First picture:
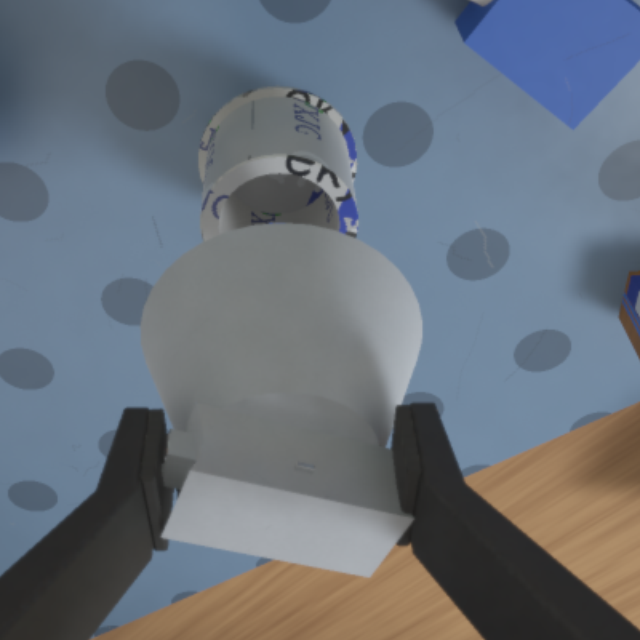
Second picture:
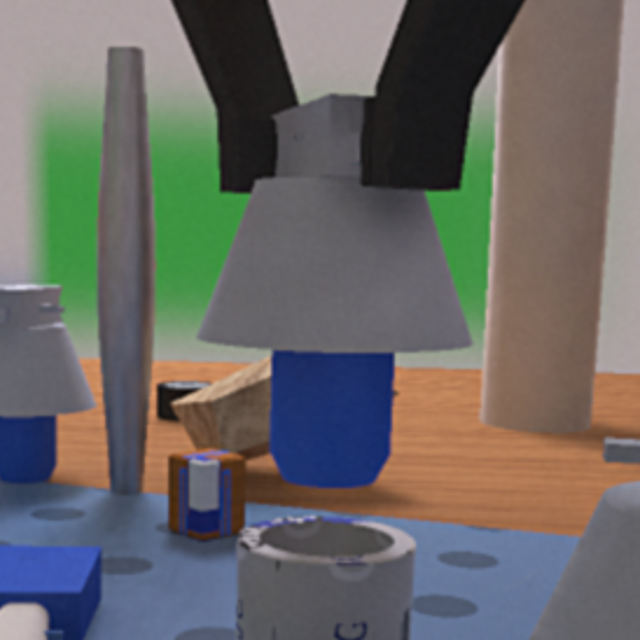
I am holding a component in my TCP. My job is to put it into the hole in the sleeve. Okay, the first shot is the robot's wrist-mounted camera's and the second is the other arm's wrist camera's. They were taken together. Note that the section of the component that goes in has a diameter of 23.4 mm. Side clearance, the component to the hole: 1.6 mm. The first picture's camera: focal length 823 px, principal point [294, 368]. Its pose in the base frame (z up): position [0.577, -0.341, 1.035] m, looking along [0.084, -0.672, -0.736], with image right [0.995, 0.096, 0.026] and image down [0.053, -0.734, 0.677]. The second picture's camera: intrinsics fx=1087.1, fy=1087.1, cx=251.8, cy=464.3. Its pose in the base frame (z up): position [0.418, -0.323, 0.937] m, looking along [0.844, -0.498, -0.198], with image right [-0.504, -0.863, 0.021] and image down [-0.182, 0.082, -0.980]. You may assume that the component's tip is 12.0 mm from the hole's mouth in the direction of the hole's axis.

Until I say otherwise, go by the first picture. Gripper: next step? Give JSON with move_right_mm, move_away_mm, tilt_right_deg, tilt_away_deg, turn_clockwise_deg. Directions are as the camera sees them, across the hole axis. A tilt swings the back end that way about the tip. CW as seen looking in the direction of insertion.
{"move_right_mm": 0.0, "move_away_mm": -0.1, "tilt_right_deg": 0, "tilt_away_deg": 0, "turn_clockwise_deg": 0}
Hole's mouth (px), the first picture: [279, 227]
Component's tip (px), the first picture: [279, 259]
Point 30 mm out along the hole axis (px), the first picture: [281, 313]
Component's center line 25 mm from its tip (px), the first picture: [281, 336]
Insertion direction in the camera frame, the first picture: [-0.03, -0.68, 0.74]
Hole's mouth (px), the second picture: [326, 537]
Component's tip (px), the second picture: [329, 478]
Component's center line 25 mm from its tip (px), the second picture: [333, 349]
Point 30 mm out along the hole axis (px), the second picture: [331, 385]
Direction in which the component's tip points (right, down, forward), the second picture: [-0.02, 0.98, 0.20]
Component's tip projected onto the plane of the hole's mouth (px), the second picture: [326, 537]
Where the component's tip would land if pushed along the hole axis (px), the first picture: [279, 227]
